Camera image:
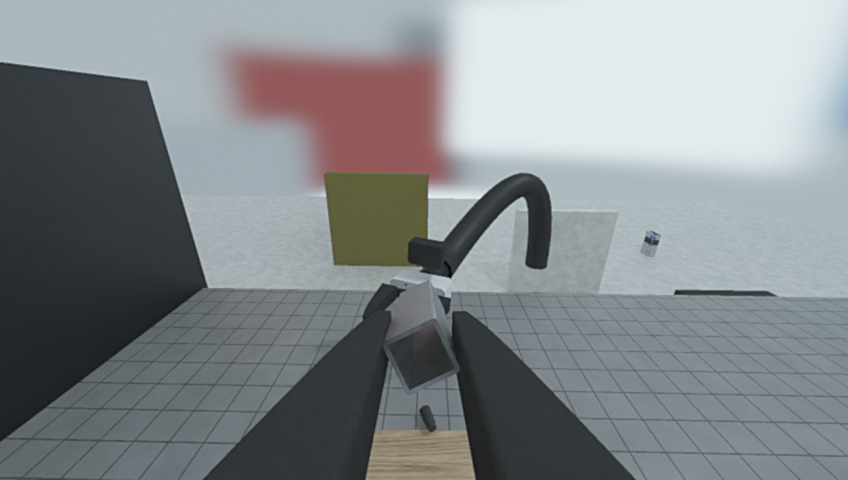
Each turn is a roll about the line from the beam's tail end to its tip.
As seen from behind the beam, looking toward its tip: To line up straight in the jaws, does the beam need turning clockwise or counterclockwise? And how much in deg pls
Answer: clockwise, 26°
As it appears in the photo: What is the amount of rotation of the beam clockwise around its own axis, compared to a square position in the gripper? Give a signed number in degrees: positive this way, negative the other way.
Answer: -26
